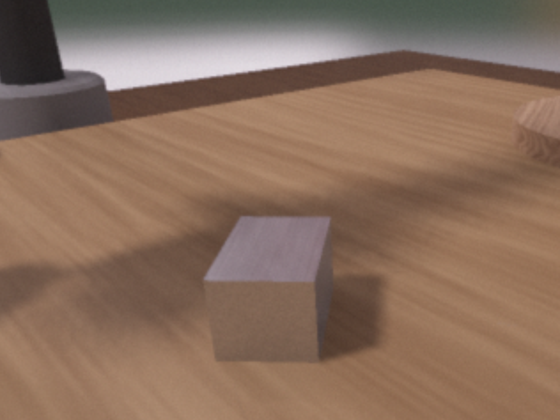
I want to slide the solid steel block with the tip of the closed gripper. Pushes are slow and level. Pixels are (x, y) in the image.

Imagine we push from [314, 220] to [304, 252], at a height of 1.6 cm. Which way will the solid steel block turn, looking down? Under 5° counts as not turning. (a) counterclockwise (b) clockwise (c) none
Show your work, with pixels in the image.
In the image, it goes mostly down.
The center of mass is at [276, 284]. Projected to the push's height, it's at [275, 273].
The push's line passes right of the center of mass.
Pushing down, right of the center of mass, turns it clockwise.
Answer: b
